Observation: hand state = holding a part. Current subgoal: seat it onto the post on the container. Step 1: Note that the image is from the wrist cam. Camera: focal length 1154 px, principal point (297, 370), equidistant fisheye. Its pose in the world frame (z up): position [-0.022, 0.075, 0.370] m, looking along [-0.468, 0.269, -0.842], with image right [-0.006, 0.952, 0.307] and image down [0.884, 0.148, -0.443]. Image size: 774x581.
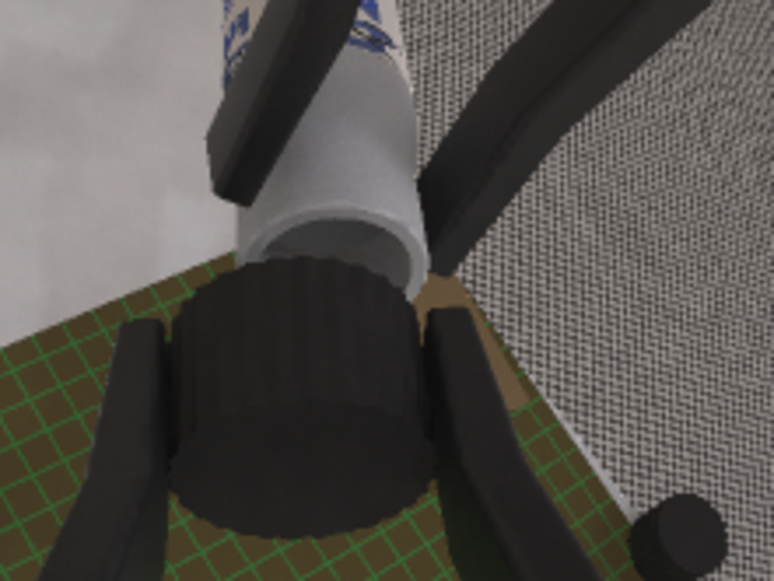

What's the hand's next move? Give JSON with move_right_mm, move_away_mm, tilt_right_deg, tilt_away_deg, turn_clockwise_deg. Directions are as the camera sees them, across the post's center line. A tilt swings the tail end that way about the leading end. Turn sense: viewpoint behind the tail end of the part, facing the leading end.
{"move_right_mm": 6.2, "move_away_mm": 0.3, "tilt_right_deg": 0, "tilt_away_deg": -2, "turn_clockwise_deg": 0}
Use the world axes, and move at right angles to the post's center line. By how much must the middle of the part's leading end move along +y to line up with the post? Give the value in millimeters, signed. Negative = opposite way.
5.9
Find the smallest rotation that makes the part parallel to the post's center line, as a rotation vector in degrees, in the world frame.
[0, -2, -1]
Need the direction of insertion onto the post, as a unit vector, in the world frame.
[-0.98, 0.00, -0.18]
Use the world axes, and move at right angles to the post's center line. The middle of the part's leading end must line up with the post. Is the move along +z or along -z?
+z
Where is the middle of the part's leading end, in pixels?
(294, 339)
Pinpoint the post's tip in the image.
(333, 274)
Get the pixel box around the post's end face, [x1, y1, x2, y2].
[240, 207, 425, 333]
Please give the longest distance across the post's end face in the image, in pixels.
184
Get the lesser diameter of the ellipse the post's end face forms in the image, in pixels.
124
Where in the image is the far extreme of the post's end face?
(336, 332)
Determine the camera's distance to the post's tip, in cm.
17.0 cm
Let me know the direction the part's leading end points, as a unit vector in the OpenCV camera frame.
[-0.05, -0.81, 0.59]
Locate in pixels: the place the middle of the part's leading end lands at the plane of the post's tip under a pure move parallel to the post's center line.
(291, 276)
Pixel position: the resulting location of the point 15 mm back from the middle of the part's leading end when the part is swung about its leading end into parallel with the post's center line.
(300, 426)
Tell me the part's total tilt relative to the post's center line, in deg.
2
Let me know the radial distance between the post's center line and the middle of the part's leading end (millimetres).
6.2
